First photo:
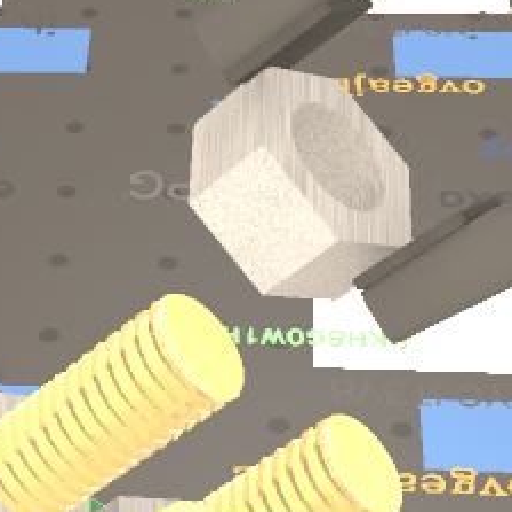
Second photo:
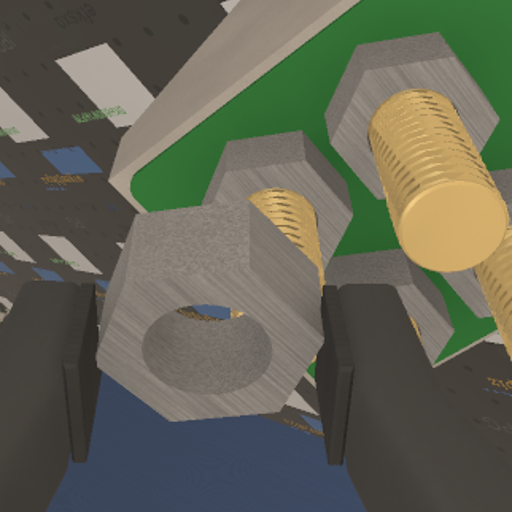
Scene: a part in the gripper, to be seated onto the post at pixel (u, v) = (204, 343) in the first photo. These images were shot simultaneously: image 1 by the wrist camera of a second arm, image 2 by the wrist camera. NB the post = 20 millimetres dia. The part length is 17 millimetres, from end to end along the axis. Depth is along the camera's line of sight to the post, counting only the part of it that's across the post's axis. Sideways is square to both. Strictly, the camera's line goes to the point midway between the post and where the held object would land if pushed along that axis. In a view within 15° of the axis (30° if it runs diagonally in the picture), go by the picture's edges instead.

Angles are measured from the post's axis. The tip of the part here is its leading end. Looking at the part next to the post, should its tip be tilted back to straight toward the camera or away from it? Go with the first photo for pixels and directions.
Its tip should be tilted back toward the camera.

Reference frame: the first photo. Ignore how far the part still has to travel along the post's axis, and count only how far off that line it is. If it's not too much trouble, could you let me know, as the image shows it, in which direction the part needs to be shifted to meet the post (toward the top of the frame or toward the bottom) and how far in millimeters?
Toward the bottom of the frame, 11 mm

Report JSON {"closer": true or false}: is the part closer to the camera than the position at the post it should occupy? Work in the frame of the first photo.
{"closer": false}

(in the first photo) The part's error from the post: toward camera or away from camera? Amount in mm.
Away from camera, 22 mm.

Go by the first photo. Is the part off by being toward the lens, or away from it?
Away from the lens, 22 mm.
